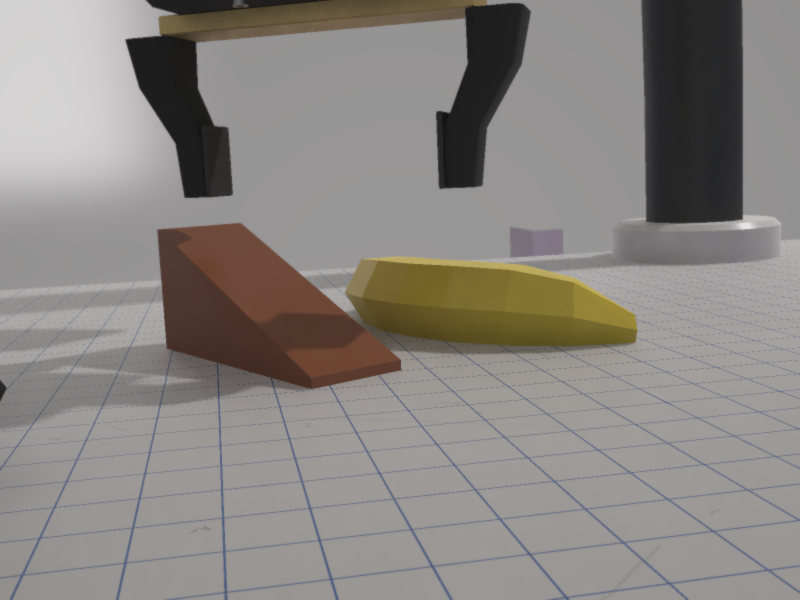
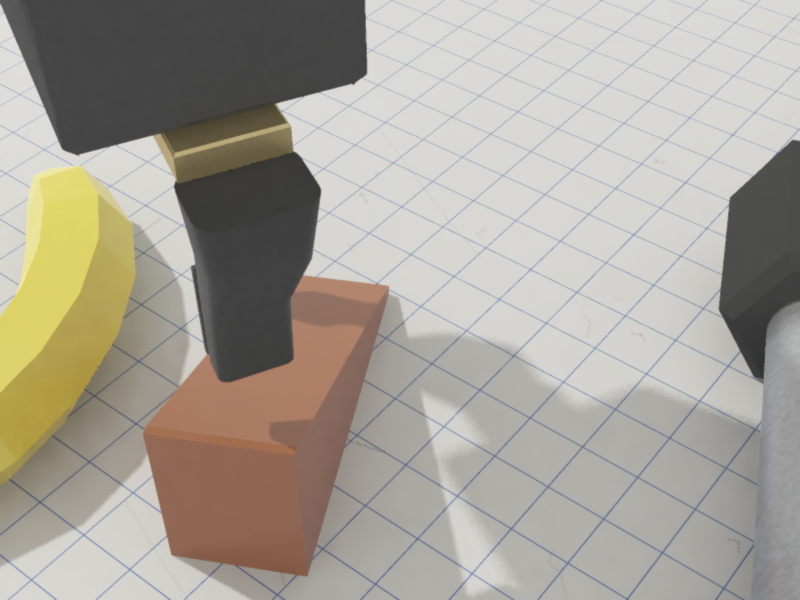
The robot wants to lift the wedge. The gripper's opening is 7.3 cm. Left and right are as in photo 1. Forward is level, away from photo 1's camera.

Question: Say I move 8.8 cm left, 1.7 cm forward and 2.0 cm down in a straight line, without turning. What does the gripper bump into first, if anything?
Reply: The wedge
